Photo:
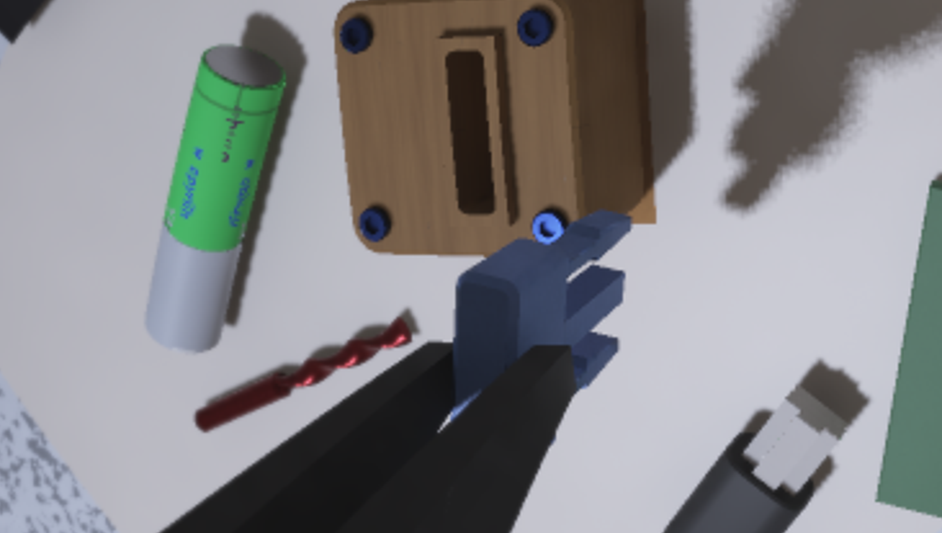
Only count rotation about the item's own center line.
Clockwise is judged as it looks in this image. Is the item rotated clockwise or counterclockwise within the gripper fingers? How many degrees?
Clockwise, 11.1 degrees
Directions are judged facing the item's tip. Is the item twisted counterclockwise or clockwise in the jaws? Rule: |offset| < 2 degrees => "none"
Counterclockwise
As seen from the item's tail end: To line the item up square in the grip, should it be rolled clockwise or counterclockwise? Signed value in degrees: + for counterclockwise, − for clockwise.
11.1
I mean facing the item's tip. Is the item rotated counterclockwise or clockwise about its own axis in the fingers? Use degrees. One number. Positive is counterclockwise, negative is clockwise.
11.1
